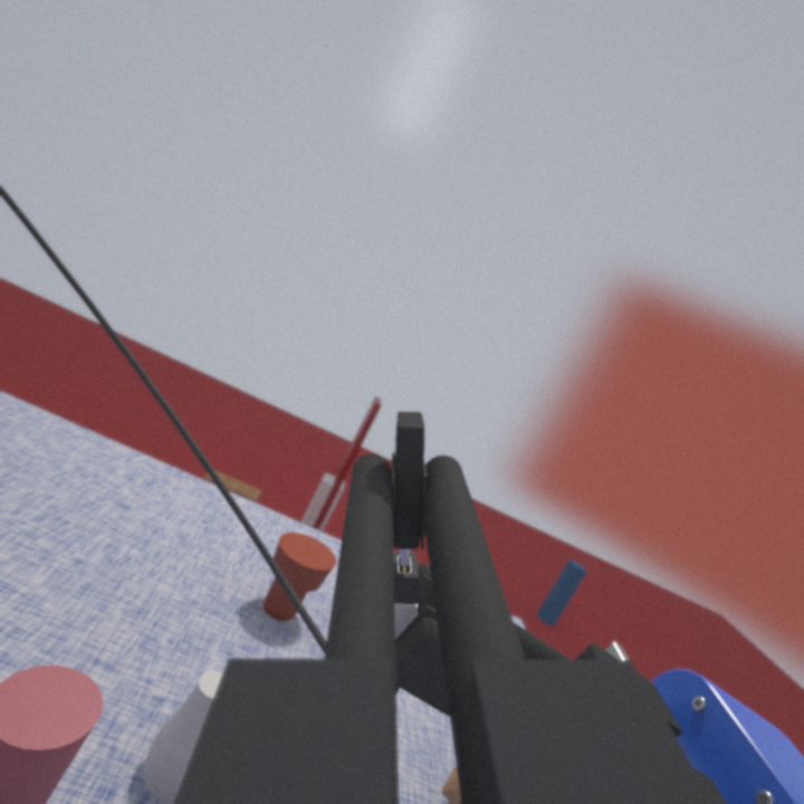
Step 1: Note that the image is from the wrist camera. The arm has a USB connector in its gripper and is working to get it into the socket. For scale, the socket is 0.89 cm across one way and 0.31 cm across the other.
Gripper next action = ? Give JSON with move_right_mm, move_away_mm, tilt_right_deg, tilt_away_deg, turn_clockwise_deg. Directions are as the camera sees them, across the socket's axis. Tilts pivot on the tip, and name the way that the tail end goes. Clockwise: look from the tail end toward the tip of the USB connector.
{"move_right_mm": 0.0, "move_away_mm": 0.0, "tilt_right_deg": 0, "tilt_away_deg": 0, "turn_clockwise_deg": 0}
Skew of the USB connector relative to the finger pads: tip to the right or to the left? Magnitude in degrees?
Left, 0.4 degrees
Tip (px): (404, 558)
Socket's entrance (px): (404, 564)
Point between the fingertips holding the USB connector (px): (406, 486)
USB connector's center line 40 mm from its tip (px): (410, 422)
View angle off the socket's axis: 56.3 degrees
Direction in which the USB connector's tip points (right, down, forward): [-0.03, 0.95, 0.30]
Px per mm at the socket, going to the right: 3.6
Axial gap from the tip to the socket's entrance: 0.19 cm
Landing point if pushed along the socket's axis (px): (404, 564)
